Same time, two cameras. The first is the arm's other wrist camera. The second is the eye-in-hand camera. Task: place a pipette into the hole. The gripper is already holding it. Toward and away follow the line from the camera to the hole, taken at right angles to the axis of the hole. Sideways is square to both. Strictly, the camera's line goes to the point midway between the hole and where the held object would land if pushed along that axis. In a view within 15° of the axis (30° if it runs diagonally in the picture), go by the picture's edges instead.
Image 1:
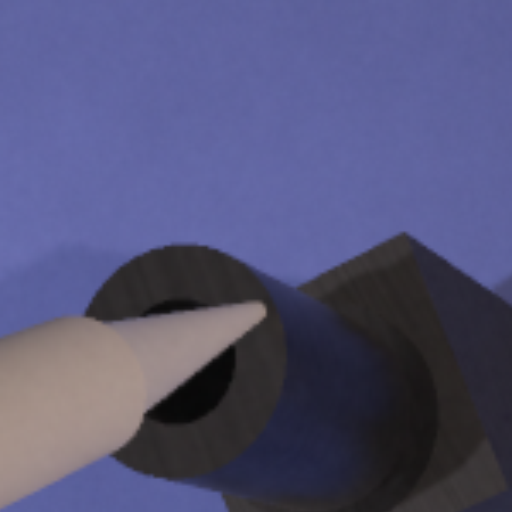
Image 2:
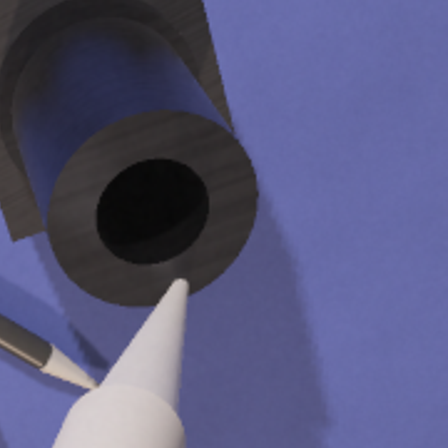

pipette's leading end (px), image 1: [257, 310]
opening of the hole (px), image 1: [177, 361]
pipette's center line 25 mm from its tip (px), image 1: [162, 351]
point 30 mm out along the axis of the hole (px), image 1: [44, 312]
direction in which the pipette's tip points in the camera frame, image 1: [0.29, -0.34, 0.90]
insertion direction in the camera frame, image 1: [0.30, 0.01, 0.95]
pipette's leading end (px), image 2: [180, 286]
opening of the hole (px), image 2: [152, 212]
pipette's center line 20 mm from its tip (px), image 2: [156, 350]
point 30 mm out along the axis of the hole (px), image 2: [203, 316]
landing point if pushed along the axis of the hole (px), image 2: [179, 285]
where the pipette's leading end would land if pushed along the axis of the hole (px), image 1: [258, 311]
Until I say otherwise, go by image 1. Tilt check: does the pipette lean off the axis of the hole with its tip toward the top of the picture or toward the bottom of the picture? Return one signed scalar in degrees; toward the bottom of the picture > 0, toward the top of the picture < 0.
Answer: -19
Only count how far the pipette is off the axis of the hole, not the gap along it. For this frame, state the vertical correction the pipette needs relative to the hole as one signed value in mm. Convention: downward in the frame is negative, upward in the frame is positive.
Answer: -9 mm
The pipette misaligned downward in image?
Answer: No
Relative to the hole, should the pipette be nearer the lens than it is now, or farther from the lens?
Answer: Farther
